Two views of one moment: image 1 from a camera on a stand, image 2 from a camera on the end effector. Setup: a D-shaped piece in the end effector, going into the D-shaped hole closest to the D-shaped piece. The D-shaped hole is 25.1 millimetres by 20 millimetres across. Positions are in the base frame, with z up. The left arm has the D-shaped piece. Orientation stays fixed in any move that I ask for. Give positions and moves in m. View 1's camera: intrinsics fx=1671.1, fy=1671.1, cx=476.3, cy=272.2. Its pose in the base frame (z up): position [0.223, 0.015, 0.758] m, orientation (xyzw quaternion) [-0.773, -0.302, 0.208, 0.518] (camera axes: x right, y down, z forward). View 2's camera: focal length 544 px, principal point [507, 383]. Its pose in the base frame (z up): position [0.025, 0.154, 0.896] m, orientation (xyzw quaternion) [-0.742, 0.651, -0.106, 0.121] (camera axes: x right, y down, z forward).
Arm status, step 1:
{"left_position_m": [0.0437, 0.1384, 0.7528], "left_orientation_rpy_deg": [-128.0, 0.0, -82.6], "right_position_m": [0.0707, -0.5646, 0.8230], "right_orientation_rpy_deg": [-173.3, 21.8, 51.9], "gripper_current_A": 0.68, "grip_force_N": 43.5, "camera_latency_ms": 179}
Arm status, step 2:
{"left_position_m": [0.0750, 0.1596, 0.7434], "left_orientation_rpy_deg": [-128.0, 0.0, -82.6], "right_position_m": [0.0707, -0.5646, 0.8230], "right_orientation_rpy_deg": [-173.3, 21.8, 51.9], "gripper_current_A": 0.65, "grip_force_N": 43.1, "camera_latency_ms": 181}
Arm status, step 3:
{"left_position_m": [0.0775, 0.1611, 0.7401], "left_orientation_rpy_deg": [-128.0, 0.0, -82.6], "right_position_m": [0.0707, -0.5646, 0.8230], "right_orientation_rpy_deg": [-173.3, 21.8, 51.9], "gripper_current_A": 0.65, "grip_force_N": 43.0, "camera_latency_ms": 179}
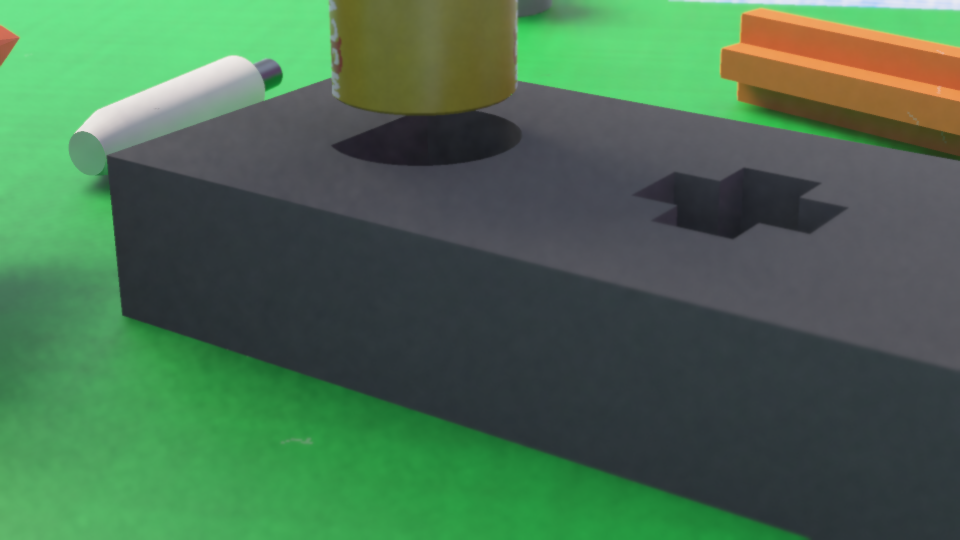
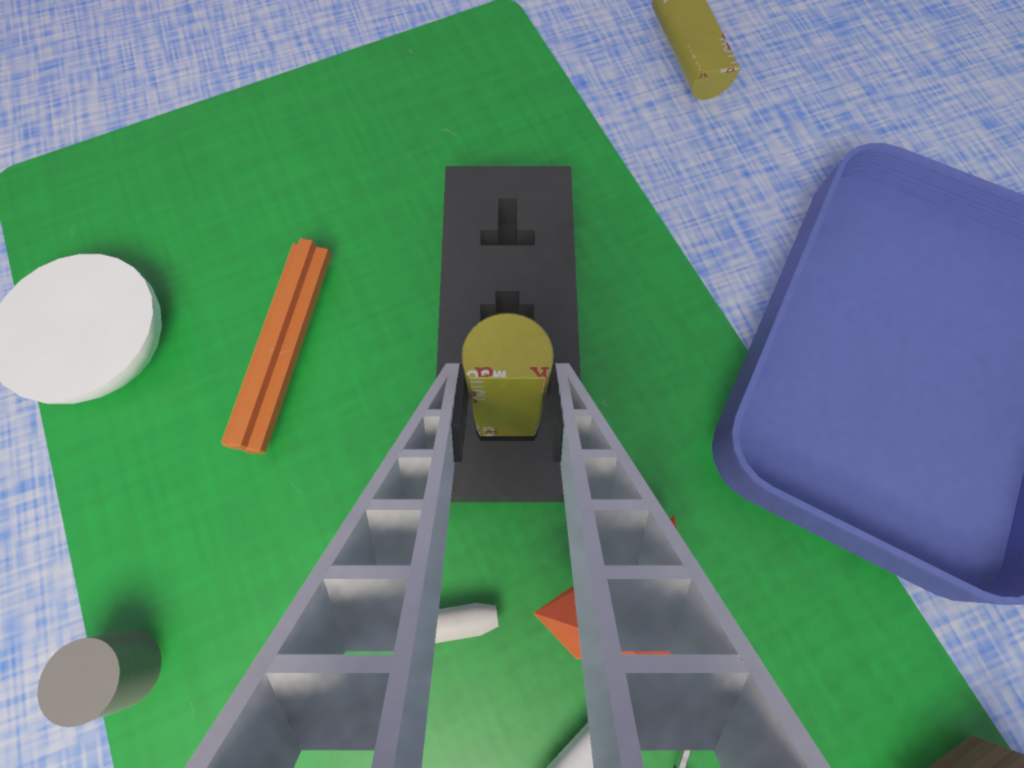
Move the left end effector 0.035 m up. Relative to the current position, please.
[0.0000, 0.0000, 0.0350]
